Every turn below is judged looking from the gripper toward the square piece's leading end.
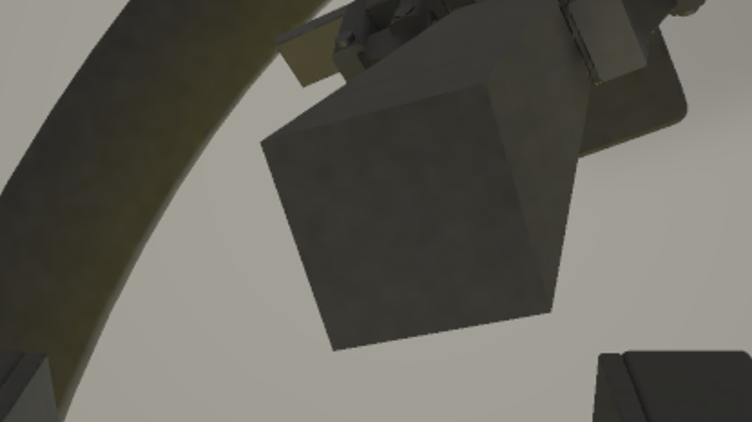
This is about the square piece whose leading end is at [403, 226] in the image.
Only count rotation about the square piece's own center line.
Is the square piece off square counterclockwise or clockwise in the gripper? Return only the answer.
counterclockwise

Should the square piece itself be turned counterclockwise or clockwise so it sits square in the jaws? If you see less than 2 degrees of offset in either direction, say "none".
clockwise
